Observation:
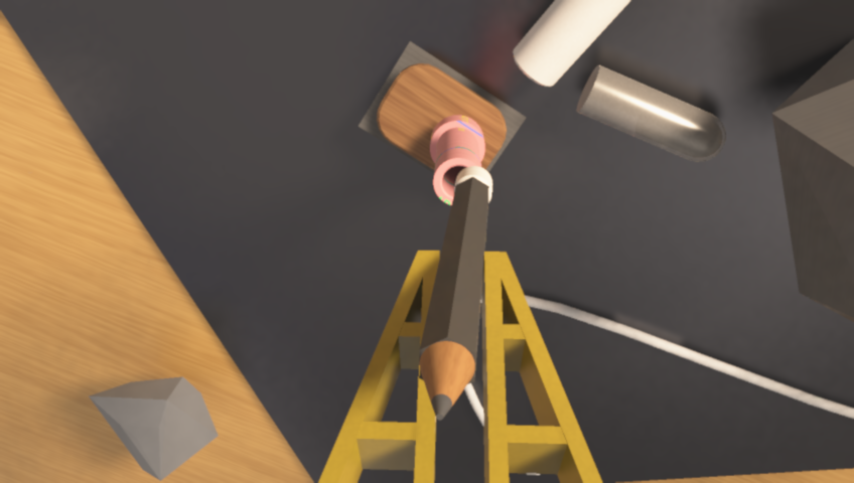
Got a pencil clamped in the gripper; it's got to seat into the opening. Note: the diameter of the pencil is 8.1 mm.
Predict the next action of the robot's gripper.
Swing the pencil's rear end 4° right, pivoting on its leading end. Move the pencil 3 mm left and 6 mm toward the bottom of the picture. Then push it straight in.
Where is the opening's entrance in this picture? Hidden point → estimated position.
[458, 182]
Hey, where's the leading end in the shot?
[474, 182]
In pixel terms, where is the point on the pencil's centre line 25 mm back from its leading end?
[468, 219]
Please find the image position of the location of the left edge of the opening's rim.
[441, 182]
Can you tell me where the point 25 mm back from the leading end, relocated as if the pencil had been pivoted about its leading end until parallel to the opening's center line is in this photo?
[477, 217]
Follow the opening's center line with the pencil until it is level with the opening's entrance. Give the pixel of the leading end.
[471, 157]
